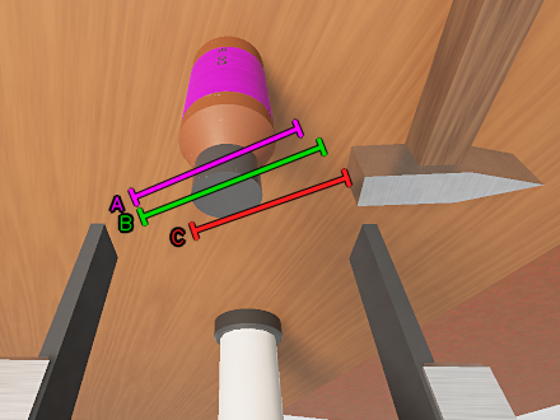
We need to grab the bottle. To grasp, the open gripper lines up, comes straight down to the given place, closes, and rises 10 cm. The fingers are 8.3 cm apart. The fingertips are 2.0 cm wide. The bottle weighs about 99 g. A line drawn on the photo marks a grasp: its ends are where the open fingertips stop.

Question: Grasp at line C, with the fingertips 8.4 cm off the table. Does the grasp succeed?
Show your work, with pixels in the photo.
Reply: Open fingertips: [194, 231] and [346, 177]
Way in: clear.
Between the pads: nothing. They close 1.0 cm to the side of it.
Answer: No.
